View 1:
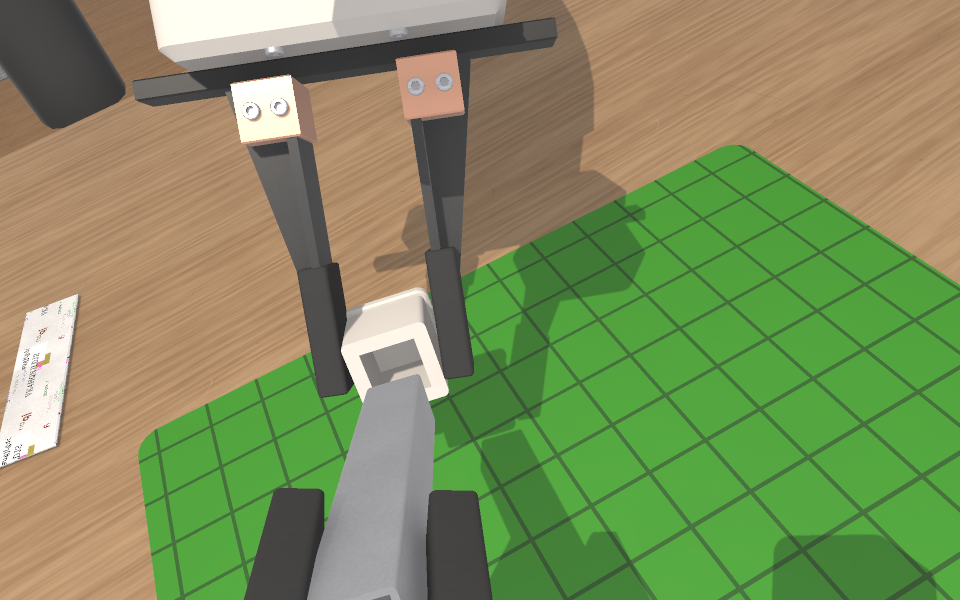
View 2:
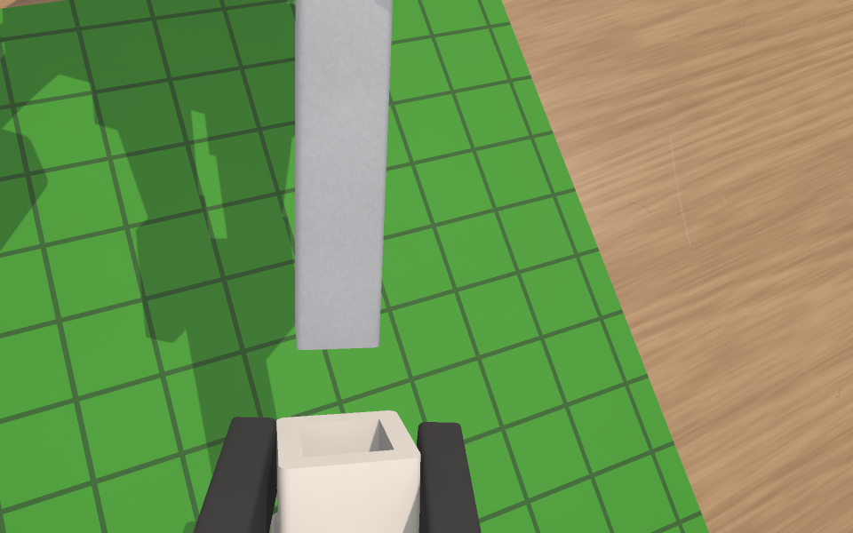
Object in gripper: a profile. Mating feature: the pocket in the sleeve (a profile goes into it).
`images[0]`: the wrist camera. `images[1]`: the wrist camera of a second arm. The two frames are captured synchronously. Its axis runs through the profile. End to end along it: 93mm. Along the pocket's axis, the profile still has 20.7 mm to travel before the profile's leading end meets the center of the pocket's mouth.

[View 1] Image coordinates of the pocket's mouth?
(395,371)
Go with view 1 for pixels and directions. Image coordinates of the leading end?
(401,406)
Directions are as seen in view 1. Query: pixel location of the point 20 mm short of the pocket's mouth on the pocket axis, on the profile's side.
(394,405)
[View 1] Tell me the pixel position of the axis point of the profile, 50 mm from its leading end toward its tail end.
(385,498)
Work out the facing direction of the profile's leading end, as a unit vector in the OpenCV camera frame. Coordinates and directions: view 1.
[-0.04, -0.23, 0.97]
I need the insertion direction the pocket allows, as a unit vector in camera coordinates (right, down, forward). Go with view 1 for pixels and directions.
[-0.09, -0.37, 0.92]
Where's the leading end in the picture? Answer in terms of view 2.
(335,333)
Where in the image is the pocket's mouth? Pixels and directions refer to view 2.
(344,436)
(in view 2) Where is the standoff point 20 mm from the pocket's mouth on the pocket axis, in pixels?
(344,336)
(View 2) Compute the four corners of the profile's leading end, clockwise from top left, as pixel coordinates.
(294,320), (368,318), (380,347), (297,350)
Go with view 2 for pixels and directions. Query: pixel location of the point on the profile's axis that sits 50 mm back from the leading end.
(340,62)
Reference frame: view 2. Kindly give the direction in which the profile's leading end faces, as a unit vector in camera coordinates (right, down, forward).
[-0.06, 0.96, 0.27]
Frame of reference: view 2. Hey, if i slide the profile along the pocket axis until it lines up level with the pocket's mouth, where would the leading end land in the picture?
(335,436)
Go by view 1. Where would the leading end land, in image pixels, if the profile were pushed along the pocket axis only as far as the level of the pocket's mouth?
(401,370)
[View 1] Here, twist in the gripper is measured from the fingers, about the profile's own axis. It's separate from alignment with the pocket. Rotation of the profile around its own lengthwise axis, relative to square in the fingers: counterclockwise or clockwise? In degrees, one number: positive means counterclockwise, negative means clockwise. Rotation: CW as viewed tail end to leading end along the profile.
21
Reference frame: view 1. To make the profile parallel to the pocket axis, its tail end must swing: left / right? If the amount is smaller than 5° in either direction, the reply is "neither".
neither
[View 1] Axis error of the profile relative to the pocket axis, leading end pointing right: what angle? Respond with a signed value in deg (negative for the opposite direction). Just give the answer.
3
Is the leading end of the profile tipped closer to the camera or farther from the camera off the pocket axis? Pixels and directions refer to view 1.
Farther
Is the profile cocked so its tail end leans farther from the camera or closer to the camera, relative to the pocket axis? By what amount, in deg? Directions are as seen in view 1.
Closer, 9°
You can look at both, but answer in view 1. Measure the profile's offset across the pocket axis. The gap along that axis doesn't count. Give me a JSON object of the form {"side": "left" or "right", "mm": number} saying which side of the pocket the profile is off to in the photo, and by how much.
{"side": "right", "mm": 1.7}
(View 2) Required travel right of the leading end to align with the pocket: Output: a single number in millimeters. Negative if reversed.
1.7
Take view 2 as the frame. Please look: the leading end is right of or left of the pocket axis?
Left
